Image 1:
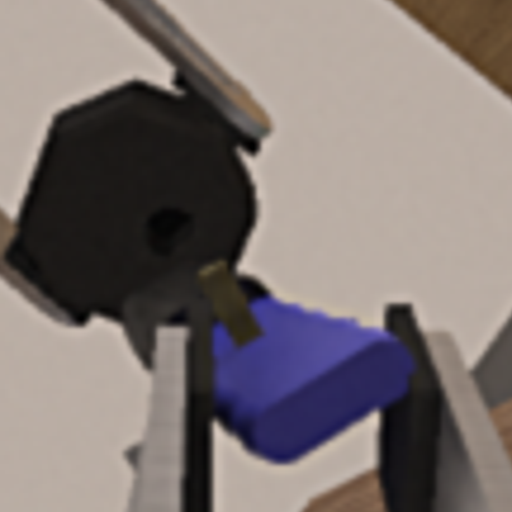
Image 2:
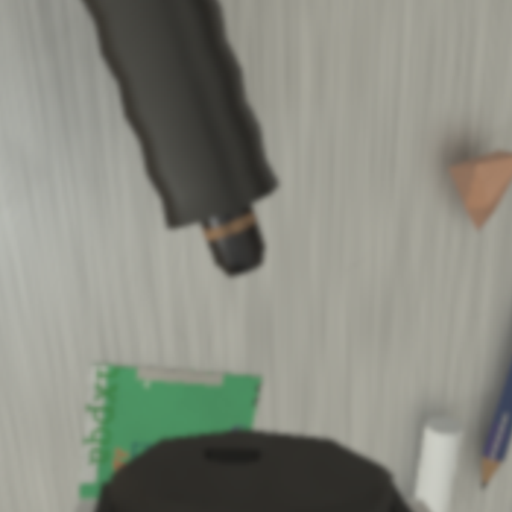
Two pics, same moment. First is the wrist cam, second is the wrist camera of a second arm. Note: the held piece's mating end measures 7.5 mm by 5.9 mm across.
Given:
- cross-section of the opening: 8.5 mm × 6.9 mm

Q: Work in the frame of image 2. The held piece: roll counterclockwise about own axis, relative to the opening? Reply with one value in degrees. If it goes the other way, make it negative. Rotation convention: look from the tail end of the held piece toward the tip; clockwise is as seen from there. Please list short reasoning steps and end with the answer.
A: Across its tip, its midline runs from x=227, y=274 to x=263, y=264
Matched to the opening, that would run from x=227, y=276 to x=263, y=262
So it's rolled about 18° clockwise
Answer: -18
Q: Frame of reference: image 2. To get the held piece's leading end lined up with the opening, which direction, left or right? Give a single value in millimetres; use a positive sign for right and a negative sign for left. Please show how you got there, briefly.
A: Tip at x=245, y=269, opening at x=233, y=453
Gap along the axis ≈ 25.6 mm
Pushed straight in, it lands at x=242, y=448
Its miss has a component of 8.9 px right
Scale that way ≈ 7.0 px/mm
Offset = 8.9 / 7.0 = 1.3 mm
Answer: -1.3
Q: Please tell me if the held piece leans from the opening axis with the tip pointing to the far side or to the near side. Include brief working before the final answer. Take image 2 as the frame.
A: If it were straight, the held piece would be seen about 84° from end-on
It's seen about 77° from end-on
Its tail end leans 84 - 77 = 7° to the near side, so its tip points to the far side
Answer: Far side
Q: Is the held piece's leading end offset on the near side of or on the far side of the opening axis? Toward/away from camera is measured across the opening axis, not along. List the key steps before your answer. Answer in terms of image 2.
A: Image 2: tip at x=245, y=269, opening at x=233, y=453
Image 1: tip at x=171, y=315, opening at x=170, y=233
Let g be the gap along the axis, d the offset away from image 2's camera, and s the offset to the right in image 2
s ≈ 1.3 mm
In image 2 it looks 25.2 mm out along the axis: 0.95 g + 0.31 d = 25.2
In image 1 it looks 0.9 mm across the axis (right is positive): 0.73 d - 0.68 s = 0.9
Solving: g = 25.7 mm, d = 2.4 mm
Answer: Far side
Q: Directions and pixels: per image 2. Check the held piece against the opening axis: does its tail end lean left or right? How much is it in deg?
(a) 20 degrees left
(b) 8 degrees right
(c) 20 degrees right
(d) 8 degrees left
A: a
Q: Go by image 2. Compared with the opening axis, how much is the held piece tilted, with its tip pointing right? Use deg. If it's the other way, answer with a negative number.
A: 20
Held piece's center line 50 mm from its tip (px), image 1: x=241, y=351
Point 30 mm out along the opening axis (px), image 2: x=236, y=238
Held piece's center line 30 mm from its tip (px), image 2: x=166, y=46
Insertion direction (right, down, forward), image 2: [0.00, 0.96, 0.27]
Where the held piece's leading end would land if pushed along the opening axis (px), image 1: x=175, y=249
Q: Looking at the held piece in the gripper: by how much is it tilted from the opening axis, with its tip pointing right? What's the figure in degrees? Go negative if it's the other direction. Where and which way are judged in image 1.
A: -9
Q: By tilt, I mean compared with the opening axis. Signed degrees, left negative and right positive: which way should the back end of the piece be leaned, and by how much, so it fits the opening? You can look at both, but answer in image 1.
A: -9°
